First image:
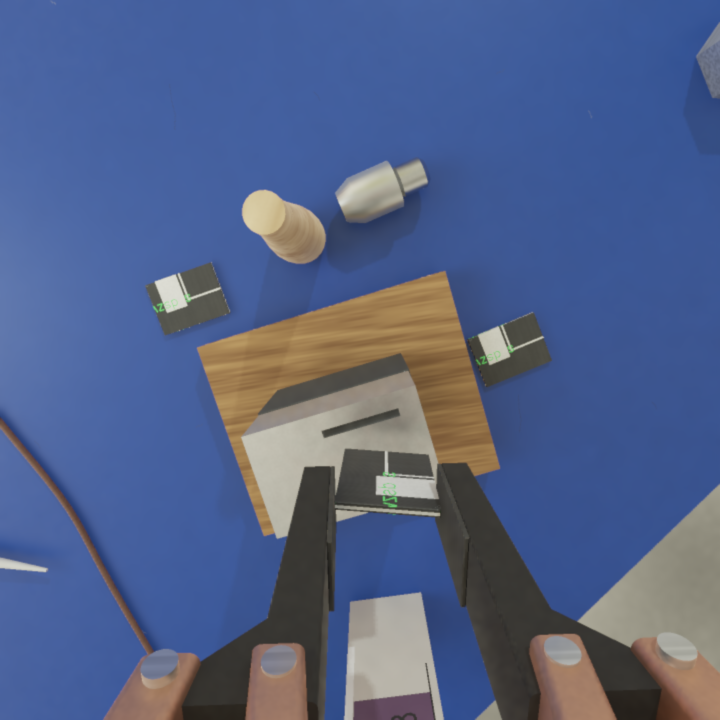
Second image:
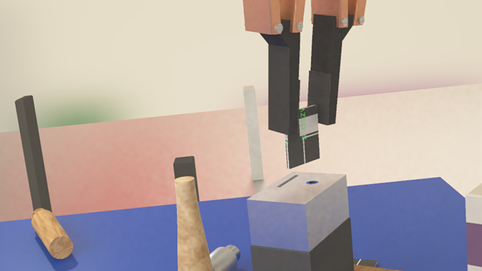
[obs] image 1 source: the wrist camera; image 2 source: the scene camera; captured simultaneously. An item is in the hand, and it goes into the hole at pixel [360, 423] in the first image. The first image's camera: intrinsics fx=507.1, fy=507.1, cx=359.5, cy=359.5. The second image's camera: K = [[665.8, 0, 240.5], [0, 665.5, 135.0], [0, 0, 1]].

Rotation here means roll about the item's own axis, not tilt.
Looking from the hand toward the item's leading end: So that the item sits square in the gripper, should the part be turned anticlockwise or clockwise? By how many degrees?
4° anticlockwise
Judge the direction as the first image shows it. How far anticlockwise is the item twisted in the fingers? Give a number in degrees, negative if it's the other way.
-4
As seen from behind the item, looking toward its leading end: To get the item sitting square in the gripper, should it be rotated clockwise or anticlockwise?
anticlockwise
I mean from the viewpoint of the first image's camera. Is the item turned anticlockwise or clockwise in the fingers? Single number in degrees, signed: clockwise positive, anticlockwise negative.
4
